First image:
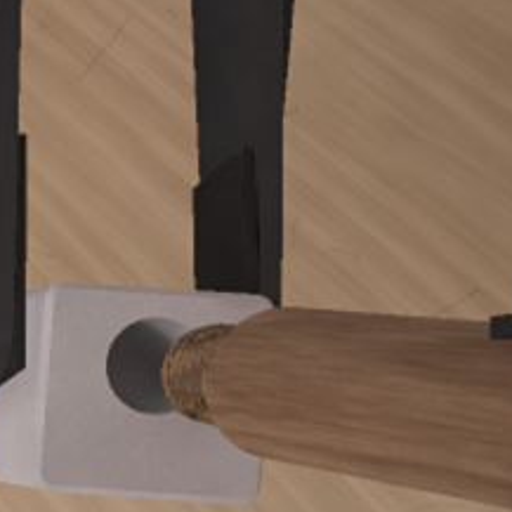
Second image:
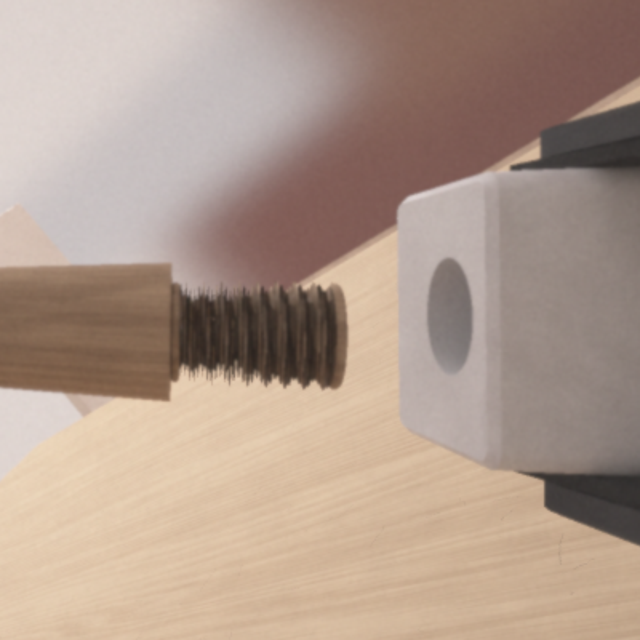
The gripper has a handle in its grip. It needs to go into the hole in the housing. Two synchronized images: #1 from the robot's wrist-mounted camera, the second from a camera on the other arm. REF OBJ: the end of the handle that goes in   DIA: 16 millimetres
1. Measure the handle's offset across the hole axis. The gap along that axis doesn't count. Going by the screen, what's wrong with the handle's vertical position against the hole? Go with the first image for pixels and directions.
It's low
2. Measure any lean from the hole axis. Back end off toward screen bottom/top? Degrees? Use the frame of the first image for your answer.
Toward screen bottom, 5°
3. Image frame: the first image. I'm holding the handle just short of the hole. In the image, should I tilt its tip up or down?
Down
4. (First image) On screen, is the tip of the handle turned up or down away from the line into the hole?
up
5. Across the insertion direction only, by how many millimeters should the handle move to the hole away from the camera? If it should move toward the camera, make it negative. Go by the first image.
-2.8 mm
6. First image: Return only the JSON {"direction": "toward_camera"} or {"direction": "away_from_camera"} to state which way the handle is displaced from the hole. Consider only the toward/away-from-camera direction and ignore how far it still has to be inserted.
{"direction": "away_from_camera"}
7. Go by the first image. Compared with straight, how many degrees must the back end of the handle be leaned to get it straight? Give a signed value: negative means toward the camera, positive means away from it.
+2°
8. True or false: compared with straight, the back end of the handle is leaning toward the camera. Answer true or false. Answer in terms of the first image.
true
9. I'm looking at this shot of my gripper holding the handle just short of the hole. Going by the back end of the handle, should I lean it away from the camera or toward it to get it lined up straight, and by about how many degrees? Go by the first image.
Away from the camera, 2°
